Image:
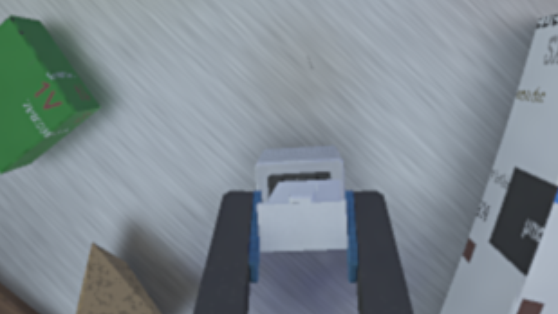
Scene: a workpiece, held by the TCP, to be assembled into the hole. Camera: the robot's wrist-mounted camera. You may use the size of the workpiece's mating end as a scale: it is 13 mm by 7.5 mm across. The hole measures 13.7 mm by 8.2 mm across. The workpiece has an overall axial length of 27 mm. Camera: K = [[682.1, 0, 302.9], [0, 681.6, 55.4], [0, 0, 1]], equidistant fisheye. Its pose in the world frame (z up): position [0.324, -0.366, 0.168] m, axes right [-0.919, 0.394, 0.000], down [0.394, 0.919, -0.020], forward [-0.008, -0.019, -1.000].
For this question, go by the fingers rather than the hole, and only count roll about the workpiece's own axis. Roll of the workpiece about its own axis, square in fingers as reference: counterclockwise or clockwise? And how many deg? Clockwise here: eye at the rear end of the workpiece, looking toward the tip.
3° counterclockwise

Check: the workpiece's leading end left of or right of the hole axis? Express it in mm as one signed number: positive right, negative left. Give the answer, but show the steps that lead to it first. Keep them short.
Tip at [310, 198], hole at [300, 191]
Gap along the axis ≈ 5.5 mm
Pushed straight in, it lands at [310, 193]
Its miss has a component of 9.7 px right
Scale that way ≈ 4.75 px/mm
Offset = 9.7 / 4.75 = 2.0 mm
Final answer: 2.0

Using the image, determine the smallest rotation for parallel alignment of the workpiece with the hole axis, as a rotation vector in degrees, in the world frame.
[-2, -3, 0]

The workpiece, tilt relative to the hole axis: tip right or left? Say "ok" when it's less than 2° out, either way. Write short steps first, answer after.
Tip at [310, 198]
20 mm back along its center line: [304, 218]
If it were straight, that would be at [311, 220]
The difference has a component of 7.0 px left
At about 5.76 px/mm, that's 7.0 / 5.76 = 1.2 mm
Its rear end leans asin(1.2 / 20) = 3° that way, so its tip points right
Final answer: Right

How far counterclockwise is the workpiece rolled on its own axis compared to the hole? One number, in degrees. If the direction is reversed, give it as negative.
0

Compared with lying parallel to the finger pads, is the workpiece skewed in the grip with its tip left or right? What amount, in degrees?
3° right

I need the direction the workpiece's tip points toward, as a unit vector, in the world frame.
[-0.05, 0.03, -1.00]

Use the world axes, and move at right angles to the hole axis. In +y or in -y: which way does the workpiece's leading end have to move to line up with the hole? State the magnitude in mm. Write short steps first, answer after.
Move right ≈ -2.0 mm, along [-0.92, 0.39, 0.00]
Move down in the image ≈ -0.4 mm, along [0.39, 0.92, 0.00]
y: -2.0 × 0.39 + -0.4 × 0.92 = -1.1 mm
Final answer: 1.1 mm -y
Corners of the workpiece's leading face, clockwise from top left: [277, 181], [341, 179], [343, 215], [279, 217]
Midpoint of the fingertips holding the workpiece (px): [303, 199]
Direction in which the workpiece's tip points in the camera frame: [0.06, 0.03, 1.00]
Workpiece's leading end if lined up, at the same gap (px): [300, 196]
